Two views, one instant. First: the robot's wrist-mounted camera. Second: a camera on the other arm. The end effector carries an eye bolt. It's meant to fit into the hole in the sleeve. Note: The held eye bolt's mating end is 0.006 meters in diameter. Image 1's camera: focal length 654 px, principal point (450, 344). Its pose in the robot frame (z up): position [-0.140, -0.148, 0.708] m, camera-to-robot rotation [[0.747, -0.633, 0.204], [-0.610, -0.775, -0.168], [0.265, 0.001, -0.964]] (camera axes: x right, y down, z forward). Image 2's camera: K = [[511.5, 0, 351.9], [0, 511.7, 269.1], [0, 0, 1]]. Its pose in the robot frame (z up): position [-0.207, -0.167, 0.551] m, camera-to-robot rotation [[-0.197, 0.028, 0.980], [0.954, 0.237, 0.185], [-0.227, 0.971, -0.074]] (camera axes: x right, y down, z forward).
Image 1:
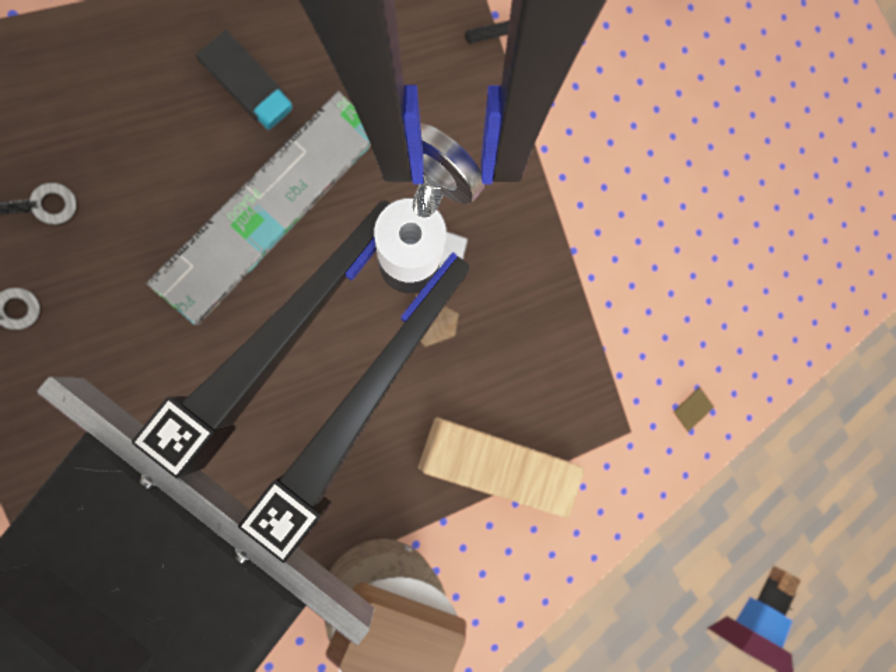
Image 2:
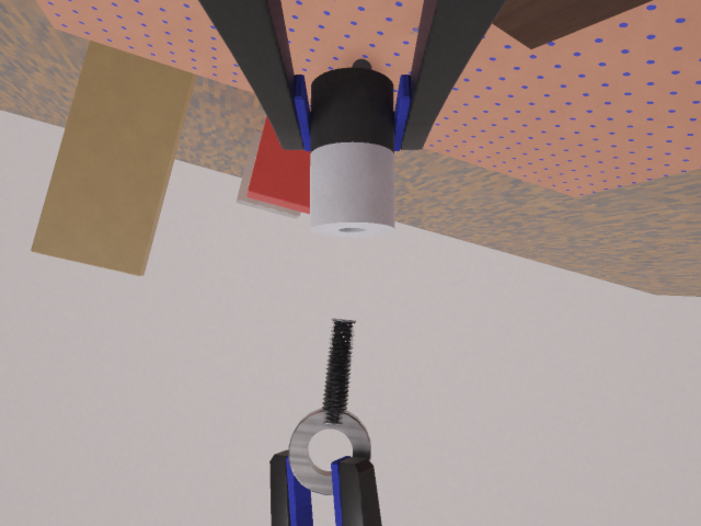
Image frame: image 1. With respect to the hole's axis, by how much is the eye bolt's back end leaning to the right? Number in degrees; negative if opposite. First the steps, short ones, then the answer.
Leading end at (424, 206)
30 mm back along its center line: (442, 164)
If it were straight, that would be at (429, 155)
The difference has a component of 13.8 px to the right
At about 5.1 px/mm, that's 13.8 / 5.1 = 2.7 mm
Its back end leans asin(2.7 / 30) = 5° that way, so its leading end points to the left
Answer: +5
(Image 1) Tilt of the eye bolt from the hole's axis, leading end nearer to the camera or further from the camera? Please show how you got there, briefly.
Leading end at (424, 206)
30 mm back along its center line: (442, 164)
If it were straight, that would be at (429, 155)
The difference has a component of 7.3 px nearer to the camera
At about 4.87 px/mm, that's 7.3 / 4.87 = 1.5 mm
Its back end leans asin(1.5 / 30) = 3° that way, so its leading end points further from the camera
Answer: Further
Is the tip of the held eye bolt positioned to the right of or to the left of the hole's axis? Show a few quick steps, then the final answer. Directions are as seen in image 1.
Leading end at (424, 206), hole at (410, 233)
Gap along the axis ≈ 20.2 mm
Pushed straight in, it lands at (421, 230)
Its miss has a component of 10.9 px to the right
Scale that way ≈ 3.69 px/mm
Offset = 10.9 / 3.69 = 3.0 mm
Answer: Right
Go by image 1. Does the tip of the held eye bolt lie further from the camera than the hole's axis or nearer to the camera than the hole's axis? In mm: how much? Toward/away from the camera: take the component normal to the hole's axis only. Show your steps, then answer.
Image 1: leading end at (424, 206), hole at (410, 233)
Image 2: leading end at (343, 319), hole at (352, 230)
Let g be the gap along the axis, d the offset away from image 1's camera, and s the offset to the right in image 1
s ≈ 3.0 mm
In image 1 it looks 6.6 mm out along the axis: 0.29 g + 0.96 d - 0.03 s = 6.6
In image 2 it looks 20.3 mm out along the axis: 0.98 g + 0.15 d + 0.1 s = 20.3
Solving: g = 20.3 mm, d = 0.8 mm
Answer: 0.8 mm further
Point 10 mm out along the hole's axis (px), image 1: (410, 221)
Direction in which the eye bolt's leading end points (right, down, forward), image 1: [-0.16, 0.07, 0.98]
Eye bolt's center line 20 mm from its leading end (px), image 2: (334, 408)
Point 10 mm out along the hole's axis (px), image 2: (352, 274)
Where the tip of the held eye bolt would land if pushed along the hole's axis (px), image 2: (344, 232)
